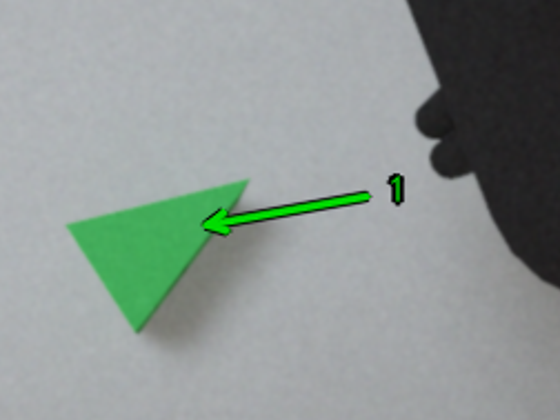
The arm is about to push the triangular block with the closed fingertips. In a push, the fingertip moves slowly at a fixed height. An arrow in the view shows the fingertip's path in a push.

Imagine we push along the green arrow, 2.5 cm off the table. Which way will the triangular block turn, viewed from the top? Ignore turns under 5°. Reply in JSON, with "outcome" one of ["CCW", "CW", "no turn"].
{"outcome": "CCW"}
